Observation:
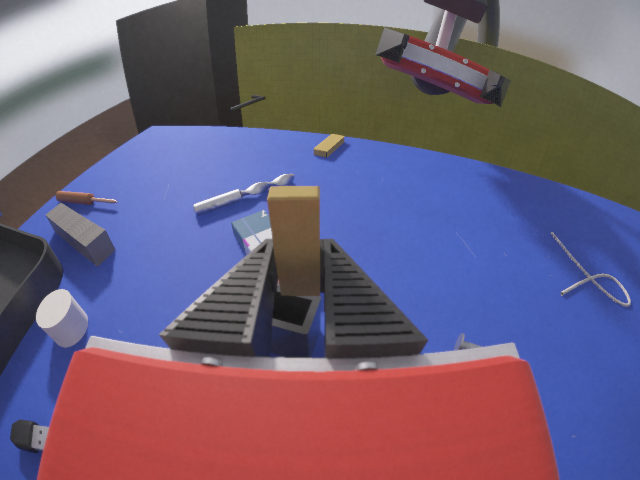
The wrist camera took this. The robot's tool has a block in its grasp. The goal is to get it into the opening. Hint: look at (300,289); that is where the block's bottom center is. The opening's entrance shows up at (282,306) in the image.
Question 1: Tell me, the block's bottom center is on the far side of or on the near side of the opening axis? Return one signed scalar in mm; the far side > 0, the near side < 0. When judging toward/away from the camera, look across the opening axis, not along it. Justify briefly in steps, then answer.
Bottom at (300,289), opening at (282,306)
Gap along the axis ≈ 11.1 mm
Pushed straight in, it lands at (302,307)
Its miss has a component of 2.8 px to the near side
Scale that way ≈ 2.04 px/mm
Offset = 2.8 / 2.04 = 1.4 mm
Answer: -1.4
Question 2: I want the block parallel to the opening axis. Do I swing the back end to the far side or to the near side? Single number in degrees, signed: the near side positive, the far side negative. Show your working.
If it were straight, the block would be seen about 39° from end-on
It's seen about 37° from end-on
Its back end leans 39 - 37 = 2° to the near side, so its bottom points to the far side
Answer: -2
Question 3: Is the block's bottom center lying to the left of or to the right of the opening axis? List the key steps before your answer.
Bottom at (300,289), opening at (282,306)
Gap along the axis ≈ 11.1 mm
Pushed straight in, it lands at (302,307)
Its miss has a component of 19.2 px right
Scale that way ≈ 2.52 px/mm
Offset = 19.2 / 2.52 = 7.6 mm
Answer: Right
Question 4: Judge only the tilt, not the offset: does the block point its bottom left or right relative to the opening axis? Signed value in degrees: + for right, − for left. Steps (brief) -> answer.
Bottom at (300,289)
30 mm back along its center line: (296,228)
If it were straight, that would be at (297,226)
The difference has a component of 1.0 px left
At about 3.36 px/mm, that's 1.0 / 3.36 = 0.3 mm
Its back end leans asin(0.3 / 30) = 1° that way, so its bottom points right
Answer: 1
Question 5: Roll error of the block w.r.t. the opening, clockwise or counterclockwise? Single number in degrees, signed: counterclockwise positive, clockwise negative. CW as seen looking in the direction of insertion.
16
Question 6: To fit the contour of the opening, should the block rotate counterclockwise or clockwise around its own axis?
Clockwise
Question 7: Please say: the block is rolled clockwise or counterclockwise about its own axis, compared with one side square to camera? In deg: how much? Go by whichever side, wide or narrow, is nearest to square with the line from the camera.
Clockwise, 6°
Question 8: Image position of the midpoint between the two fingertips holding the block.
(299,248)
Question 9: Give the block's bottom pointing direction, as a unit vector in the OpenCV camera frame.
[0.00, 0.73, 0.69]
